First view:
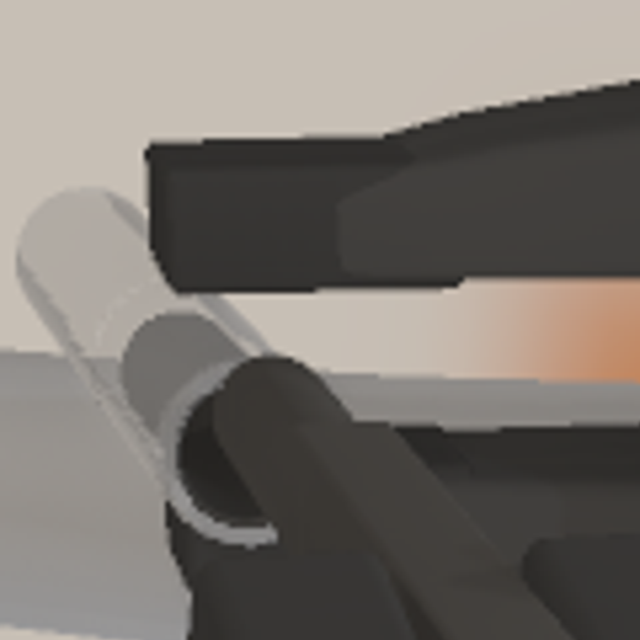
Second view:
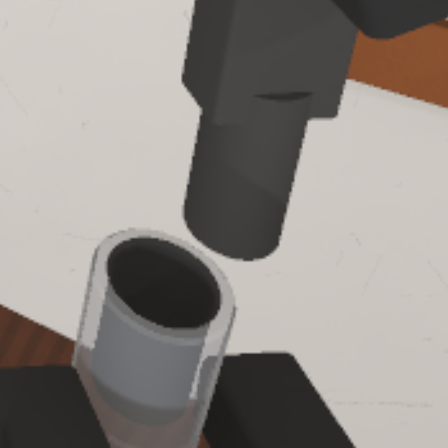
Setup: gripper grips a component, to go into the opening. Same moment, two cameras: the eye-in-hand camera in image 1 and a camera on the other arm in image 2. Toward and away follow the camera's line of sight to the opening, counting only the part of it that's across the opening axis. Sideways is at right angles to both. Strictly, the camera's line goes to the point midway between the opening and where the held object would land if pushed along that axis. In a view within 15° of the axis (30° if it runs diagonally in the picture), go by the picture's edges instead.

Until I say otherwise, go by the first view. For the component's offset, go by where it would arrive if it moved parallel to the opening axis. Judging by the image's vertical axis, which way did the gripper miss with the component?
Up

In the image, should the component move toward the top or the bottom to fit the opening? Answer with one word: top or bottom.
bottom

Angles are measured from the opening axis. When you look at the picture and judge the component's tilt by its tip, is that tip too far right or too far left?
The tip is too far right.

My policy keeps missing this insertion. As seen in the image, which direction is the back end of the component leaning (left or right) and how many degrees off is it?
Left, 4 degrees

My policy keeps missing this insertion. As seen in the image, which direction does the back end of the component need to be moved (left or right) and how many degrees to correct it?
Right, 4 degrees
